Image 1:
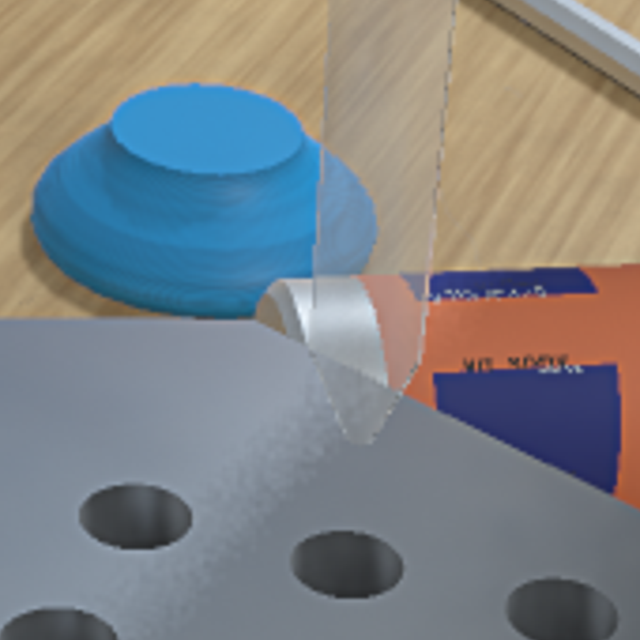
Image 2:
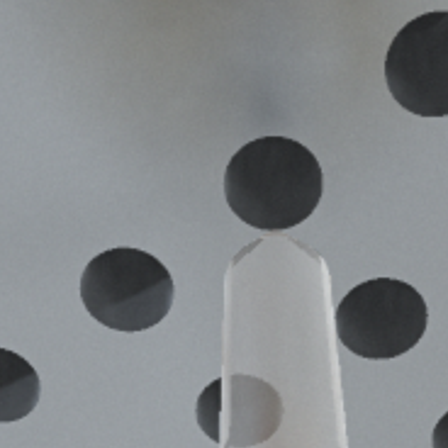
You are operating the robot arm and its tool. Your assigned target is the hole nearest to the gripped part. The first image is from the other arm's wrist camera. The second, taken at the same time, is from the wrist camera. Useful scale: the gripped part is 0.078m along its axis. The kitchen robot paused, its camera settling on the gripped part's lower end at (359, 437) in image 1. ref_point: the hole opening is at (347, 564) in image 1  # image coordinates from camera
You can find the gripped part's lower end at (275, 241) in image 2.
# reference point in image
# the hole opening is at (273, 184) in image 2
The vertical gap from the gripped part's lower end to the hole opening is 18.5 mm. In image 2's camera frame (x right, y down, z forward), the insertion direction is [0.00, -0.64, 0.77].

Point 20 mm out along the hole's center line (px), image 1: (357, 427)
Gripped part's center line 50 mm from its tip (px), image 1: (390, 33)
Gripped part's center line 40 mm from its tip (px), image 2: (282, 411)
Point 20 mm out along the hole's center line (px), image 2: (275, 249)
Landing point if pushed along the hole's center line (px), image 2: (273, 182)
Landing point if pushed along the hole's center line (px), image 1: (349, 563)
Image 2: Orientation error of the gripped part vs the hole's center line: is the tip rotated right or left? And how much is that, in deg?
0 degrees
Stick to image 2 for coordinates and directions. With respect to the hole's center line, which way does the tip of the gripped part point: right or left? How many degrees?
0 degrees
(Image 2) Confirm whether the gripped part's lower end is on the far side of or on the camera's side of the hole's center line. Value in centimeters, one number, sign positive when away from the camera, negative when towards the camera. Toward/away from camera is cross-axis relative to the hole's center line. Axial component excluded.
-0.03
